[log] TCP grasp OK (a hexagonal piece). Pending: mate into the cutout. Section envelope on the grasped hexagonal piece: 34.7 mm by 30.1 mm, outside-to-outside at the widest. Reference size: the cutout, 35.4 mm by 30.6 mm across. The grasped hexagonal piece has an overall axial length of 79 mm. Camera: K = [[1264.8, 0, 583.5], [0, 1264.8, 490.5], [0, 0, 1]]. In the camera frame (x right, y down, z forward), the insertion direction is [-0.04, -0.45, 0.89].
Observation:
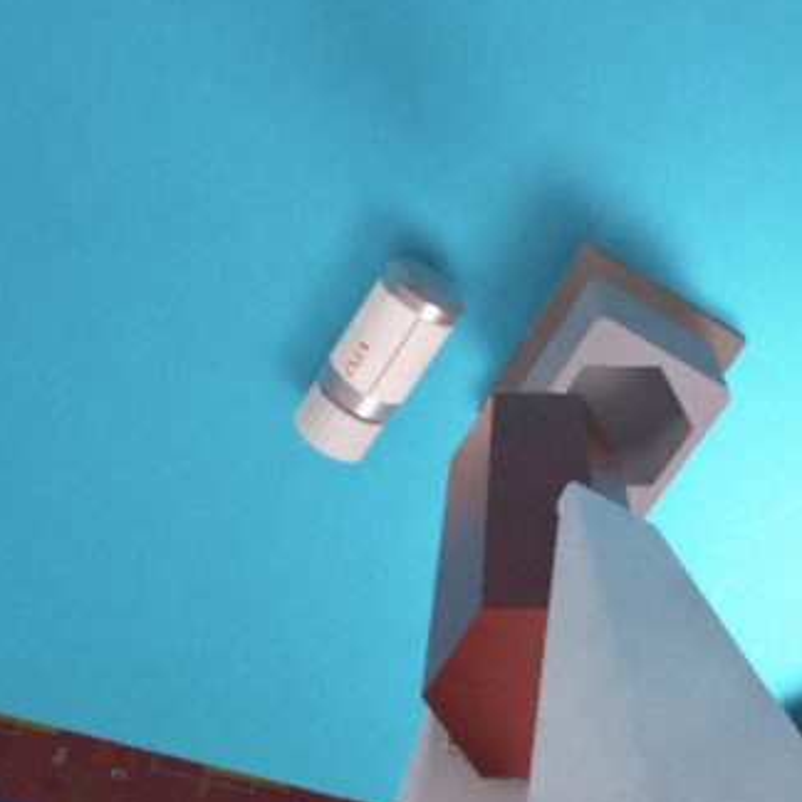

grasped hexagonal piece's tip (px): (536, 461)
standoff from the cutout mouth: 41.0 mm
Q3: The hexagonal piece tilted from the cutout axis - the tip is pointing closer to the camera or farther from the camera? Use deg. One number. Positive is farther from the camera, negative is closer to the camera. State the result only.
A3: 0
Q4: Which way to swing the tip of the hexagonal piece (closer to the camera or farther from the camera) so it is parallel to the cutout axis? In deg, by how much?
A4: 0°
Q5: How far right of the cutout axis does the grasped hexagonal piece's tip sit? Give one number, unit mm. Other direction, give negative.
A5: -18.6
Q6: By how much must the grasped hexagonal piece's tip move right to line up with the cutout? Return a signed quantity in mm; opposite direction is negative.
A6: 18.6
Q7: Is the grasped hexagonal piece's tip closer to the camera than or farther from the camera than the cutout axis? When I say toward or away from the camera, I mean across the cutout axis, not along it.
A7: closer
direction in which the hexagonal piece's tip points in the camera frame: [-0.04, -0.45, 0.89]
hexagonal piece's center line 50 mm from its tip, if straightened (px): (538, 592)
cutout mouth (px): (619, 427)
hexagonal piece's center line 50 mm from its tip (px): (538, 592)
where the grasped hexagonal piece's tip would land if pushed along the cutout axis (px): (534, 384)
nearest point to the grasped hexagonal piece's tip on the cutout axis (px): (632, 508)
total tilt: 0°
